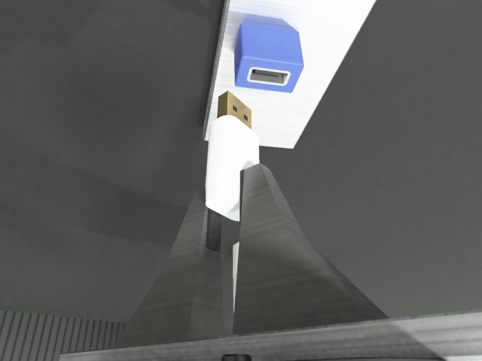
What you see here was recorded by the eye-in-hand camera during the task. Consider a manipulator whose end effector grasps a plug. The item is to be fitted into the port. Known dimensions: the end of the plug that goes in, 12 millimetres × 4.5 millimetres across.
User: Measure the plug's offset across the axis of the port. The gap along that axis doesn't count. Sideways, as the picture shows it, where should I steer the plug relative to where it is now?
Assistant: Further right
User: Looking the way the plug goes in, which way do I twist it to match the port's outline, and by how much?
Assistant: Counterclockwise, 39°
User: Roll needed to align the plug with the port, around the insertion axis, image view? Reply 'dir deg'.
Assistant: ccw 39
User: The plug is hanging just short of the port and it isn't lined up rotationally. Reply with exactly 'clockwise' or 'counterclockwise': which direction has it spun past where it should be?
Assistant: clockwise
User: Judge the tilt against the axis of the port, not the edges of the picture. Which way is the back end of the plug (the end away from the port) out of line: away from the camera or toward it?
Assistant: Toward it
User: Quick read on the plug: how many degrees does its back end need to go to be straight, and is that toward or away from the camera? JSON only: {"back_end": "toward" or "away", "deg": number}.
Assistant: {"back_end": "away", "deg": 3}
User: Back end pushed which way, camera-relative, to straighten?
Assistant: Away from the camera.
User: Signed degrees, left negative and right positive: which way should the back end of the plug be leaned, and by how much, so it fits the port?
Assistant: +2°
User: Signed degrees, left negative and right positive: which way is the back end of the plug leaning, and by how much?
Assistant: -2°
